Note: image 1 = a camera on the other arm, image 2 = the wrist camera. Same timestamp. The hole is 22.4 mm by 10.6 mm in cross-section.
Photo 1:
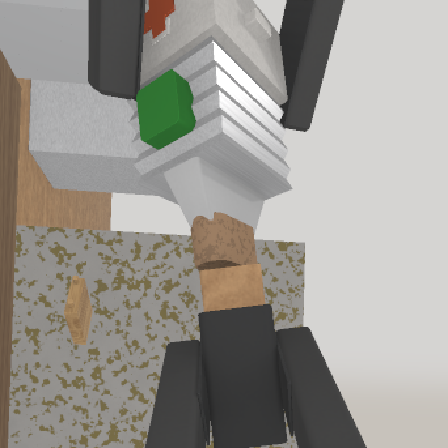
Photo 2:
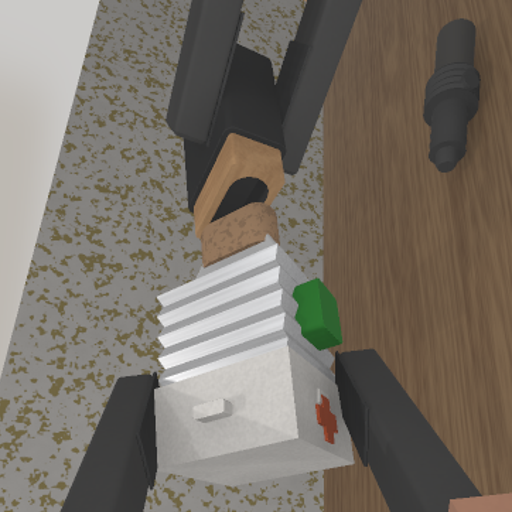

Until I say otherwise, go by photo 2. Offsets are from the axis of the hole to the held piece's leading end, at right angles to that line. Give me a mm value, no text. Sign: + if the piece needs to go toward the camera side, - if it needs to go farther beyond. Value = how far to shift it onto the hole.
1.9
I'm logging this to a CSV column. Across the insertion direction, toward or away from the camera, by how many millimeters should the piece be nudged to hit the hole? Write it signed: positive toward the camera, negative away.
1.9
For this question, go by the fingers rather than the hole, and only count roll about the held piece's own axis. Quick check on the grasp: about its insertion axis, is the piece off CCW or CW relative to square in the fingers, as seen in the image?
CCW
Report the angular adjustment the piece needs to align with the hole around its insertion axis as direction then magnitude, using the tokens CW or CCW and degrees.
CCW 33
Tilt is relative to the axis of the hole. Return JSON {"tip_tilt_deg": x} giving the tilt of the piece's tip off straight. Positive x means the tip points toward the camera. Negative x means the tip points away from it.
{"tip_tilt_deg": 2}
